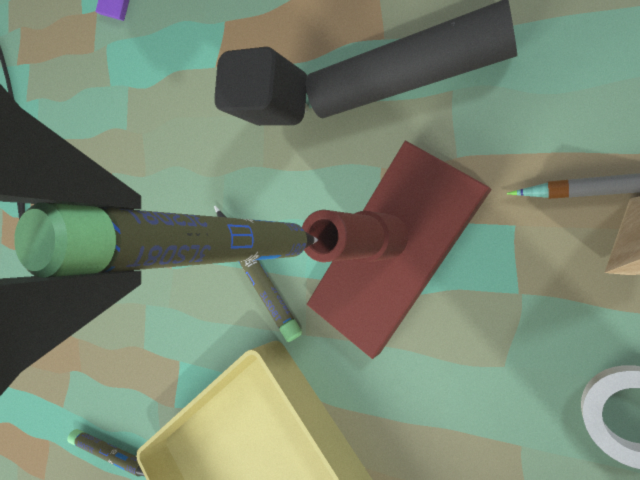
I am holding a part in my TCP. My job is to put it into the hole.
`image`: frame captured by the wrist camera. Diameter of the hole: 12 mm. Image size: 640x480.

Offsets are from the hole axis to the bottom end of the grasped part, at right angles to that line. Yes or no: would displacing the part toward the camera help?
Yes
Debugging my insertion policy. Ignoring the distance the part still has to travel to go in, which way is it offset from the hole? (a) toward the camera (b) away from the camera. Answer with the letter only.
b
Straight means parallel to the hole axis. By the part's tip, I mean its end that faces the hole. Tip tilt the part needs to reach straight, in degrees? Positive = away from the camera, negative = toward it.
-4°
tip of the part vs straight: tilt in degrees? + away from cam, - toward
+4°
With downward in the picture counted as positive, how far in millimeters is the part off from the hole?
+1.4 mm
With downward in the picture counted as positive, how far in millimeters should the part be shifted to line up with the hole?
-1.4 mm
